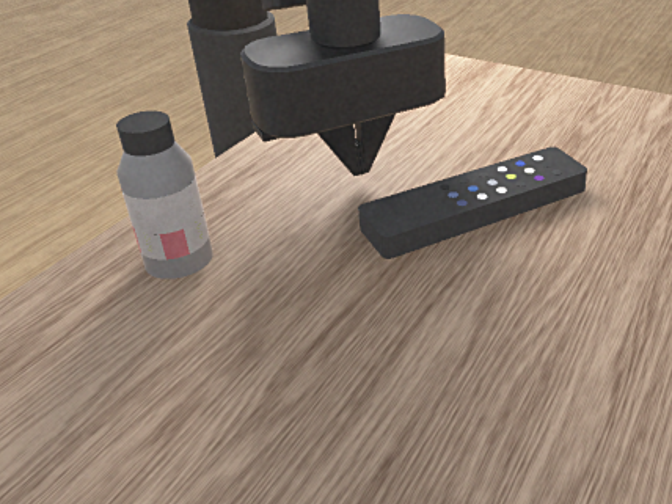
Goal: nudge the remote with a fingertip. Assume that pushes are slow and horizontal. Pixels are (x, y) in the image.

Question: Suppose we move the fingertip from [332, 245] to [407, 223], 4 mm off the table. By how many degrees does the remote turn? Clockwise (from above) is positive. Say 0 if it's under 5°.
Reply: 0
